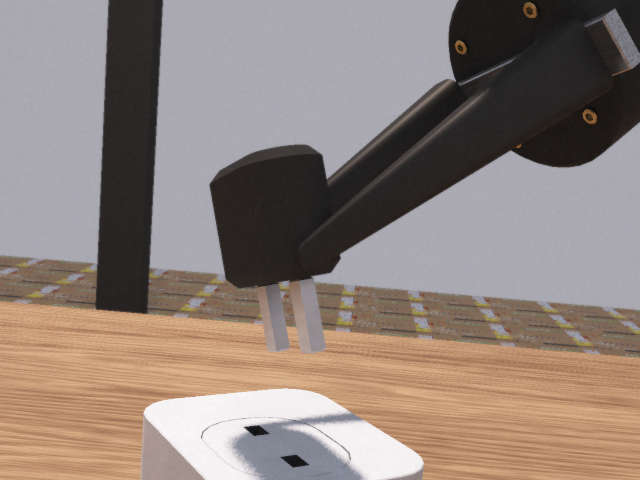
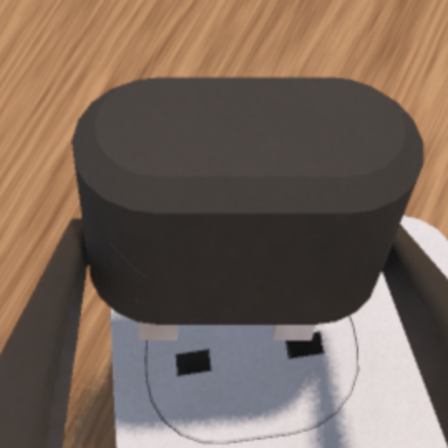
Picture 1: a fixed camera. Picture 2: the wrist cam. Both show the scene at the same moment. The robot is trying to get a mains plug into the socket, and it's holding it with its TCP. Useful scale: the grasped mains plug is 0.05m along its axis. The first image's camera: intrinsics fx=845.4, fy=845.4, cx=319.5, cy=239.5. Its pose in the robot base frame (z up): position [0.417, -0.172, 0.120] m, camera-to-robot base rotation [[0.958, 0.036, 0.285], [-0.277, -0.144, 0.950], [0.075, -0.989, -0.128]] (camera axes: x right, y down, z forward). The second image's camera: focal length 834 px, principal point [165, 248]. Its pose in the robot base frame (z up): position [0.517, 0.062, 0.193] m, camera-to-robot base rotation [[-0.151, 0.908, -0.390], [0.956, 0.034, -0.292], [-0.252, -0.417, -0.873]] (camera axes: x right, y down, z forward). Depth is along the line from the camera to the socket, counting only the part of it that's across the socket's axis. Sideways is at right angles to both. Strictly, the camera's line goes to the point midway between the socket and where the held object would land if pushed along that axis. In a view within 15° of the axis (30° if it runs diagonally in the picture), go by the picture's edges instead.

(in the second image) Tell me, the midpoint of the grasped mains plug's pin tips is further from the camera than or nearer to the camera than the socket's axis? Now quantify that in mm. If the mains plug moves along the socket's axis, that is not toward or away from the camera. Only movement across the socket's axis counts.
4 mm nearer

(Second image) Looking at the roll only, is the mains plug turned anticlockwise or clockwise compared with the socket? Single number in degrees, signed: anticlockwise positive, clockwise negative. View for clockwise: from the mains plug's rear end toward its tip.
-3.3

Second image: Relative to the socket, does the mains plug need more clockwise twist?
No.

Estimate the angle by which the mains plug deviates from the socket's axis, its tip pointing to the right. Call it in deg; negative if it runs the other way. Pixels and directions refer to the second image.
-17.0

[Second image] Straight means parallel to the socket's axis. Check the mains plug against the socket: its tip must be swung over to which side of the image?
Right

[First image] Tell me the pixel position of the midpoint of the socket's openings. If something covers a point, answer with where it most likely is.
[274, 445]

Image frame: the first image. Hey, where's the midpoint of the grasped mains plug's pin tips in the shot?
[295, 351]

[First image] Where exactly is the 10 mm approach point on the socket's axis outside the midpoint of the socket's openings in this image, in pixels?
[277, 407]

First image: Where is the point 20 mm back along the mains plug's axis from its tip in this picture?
[282, 274]

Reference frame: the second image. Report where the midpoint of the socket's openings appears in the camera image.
[248, 353]

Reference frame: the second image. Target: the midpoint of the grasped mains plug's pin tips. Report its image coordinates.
[224, 330]

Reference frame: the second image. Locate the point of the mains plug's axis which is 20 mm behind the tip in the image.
[232, 264]

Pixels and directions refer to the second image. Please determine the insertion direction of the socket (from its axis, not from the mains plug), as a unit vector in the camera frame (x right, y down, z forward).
[0.25, 0.42, 0.87]

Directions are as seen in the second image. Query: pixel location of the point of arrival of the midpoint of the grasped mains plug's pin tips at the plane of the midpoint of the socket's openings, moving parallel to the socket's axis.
[249, 373]

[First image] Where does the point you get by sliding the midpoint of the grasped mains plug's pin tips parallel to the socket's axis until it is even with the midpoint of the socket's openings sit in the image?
[288, 443]

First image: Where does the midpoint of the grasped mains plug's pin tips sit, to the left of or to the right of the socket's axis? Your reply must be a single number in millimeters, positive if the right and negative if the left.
+4

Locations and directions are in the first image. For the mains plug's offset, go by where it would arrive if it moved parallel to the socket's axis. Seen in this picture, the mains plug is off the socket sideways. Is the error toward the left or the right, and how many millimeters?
Toward the right, 4 mm
